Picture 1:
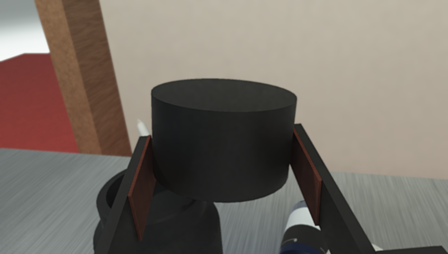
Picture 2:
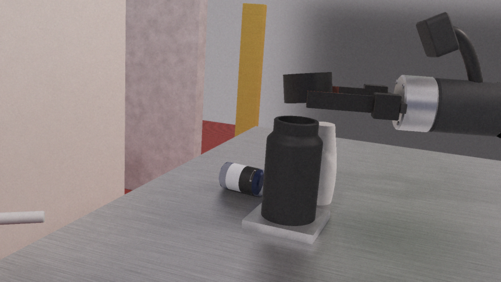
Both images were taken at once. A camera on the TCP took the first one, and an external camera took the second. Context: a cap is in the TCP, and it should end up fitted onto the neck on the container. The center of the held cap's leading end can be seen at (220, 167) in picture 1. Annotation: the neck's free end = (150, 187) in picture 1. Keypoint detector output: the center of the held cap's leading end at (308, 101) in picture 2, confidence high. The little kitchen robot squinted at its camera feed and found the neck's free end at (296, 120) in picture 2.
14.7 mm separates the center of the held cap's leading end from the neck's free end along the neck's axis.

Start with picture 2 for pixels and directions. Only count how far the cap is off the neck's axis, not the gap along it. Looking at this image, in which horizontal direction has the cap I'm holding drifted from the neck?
To the right.
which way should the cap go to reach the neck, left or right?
left
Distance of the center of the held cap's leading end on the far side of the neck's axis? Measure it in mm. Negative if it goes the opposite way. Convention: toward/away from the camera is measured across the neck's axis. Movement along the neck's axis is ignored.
32.0
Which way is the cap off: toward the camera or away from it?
Away from the camera, 32.0 mm.
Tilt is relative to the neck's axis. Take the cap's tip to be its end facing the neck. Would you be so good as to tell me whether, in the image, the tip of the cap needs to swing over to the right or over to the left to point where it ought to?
It needs to swing 7.6° over to the left.
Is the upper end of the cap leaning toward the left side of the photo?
Yes
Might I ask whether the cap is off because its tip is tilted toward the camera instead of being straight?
Yes
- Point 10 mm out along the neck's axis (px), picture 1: (146, 168)
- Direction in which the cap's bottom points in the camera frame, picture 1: [-0.05, 0.95, 0.32]
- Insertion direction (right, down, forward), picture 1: [0.07, 0.90, 0.44]
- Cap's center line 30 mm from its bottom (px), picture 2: (307, 73)
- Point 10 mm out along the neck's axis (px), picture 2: (297, 110)
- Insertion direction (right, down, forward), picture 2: [-0.07, 0.97, 0.24]
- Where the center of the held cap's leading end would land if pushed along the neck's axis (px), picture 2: (307, 115)
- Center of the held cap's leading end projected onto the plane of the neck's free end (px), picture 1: (223, 198)
